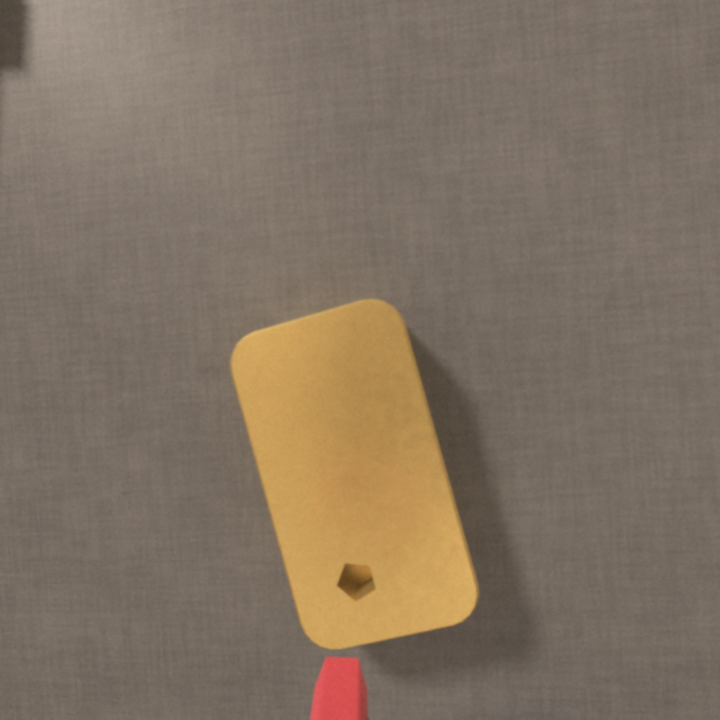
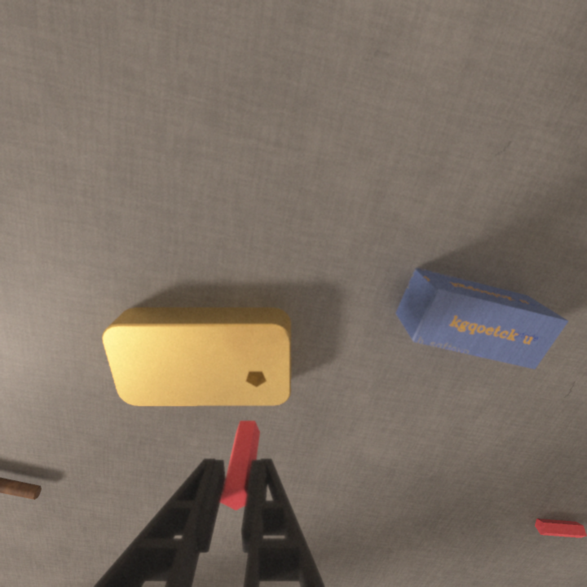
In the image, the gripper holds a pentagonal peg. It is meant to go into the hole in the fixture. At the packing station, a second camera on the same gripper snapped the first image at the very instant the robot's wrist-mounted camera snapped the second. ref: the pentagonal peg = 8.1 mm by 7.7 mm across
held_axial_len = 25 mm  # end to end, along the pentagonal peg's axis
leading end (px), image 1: [341, 679]
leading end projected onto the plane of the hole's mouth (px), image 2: [256, 378]
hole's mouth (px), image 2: [256, 378]
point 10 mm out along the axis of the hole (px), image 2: [253, 395]
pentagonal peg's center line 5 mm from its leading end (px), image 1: [339, 708]
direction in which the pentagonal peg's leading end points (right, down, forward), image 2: [0.00, -0.32, 0.95]
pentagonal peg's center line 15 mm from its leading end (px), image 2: [241, 465]
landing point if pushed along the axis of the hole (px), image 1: [357, 581]
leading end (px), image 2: [248, 428]
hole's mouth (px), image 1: [356, 581]
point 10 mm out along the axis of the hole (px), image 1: [351, 610]
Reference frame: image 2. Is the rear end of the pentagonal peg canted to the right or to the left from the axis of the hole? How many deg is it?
1° left
